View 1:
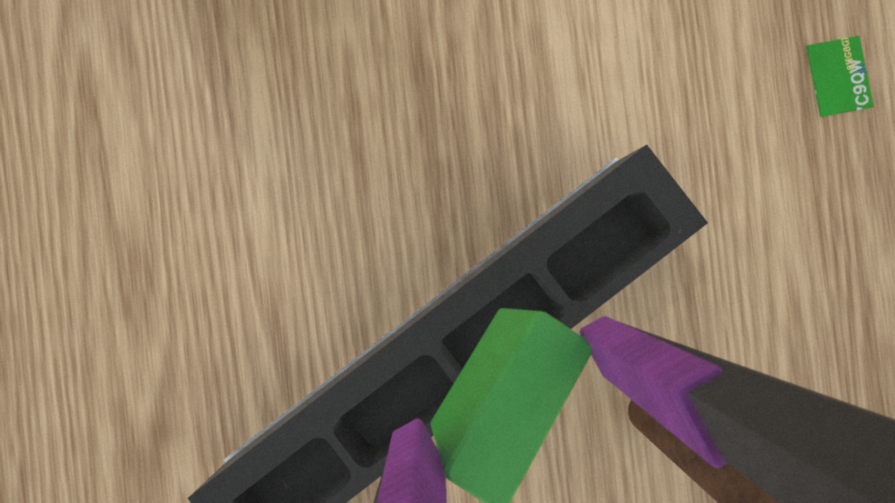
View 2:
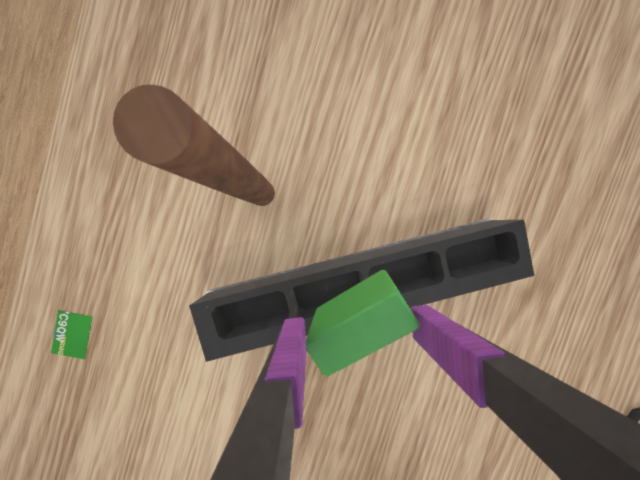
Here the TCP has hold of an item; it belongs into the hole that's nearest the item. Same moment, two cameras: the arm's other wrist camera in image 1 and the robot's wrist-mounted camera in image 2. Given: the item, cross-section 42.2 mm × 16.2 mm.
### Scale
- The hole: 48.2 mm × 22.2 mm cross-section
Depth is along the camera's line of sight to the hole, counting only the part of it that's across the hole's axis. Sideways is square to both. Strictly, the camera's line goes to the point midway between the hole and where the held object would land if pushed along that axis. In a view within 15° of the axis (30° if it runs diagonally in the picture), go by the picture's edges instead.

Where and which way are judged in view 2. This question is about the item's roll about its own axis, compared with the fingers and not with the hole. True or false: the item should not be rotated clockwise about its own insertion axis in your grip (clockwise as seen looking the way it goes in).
False
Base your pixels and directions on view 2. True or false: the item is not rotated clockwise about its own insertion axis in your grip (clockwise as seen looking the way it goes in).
True
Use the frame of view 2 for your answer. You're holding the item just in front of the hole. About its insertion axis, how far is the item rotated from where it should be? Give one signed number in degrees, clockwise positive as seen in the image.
-19.2°
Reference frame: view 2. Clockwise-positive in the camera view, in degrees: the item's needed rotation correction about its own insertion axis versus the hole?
19.2°
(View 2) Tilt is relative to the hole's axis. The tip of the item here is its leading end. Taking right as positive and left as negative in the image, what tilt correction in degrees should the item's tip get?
-9.5°
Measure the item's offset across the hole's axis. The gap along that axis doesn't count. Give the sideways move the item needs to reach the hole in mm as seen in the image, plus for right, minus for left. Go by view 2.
-13 mm
